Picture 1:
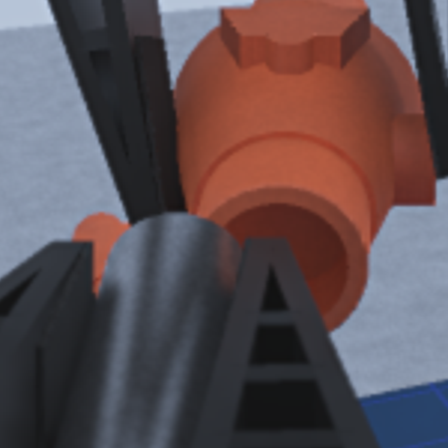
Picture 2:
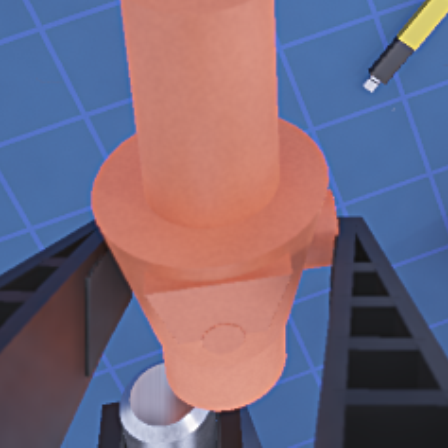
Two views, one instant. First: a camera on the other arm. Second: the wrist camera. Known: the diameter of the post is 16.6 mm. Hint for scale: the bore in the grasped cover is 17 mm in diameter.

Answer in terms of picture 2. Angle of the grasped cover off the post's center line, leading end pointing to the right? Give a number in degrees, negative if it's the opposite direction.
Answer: -1

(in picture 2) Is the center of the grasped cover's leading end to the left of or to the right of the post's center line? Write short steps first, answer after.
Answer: Leading end at x=226, y=359, post at x=165, y=393
Gap along the axis ≈ 3.3 mm
Pushed straight on, it lands at x=227, y=369
Its miss has a component of 64.8 px to the right
Scale that way ≈ 5.65 px/mm
Offset = 64.8 / 5.65 = 11.5 mm
Answer: Right

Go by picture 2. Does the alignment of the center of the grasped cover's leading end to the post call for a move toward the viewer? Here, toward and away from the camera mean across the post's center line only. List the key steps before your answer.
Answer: Picture 2: leading end at x=226, y=359, post at x=165, y=393
Picture 1: leading end at x=278, y=268, post at x=179, y=265
Let g be the gap along the axis, d the offset away from picture 2's camera, and s the offset to the right in picture 2
s ≈ 11.5 mm
In picture 2 it looks 2.9 mm out along the axis: 0.54 g + 0.84 d - 0.04 s = 2.9
In picture 1 it looks 1.5 mm out along the axis: 0.56 g - 0.82 d + 0.1 s = 1.5
Solving: g = 3.3 mm, d = 1.9 mm
Answer: Yes

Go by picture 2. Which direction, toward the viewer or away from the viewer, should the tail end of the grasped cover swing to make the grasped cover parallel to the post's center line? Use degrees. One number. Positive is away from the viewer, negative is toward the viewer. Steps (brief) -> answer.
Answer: If it were straight, the grasped cover would be seen about 34° from end-on
It's seen about 39° from end-on
Its tail end leans 39 - 34 = 5° away from the viewer, so its leading end points toward the viewer
Answer: -5
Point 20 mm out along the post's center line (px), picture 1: x=197, y=176
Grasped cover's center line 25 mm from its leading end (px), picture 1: x=290, y=176
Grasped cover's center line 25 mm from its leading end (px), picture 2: x=218, y=262
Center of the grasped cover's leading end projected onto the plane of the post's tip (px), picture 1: x=276, y=284
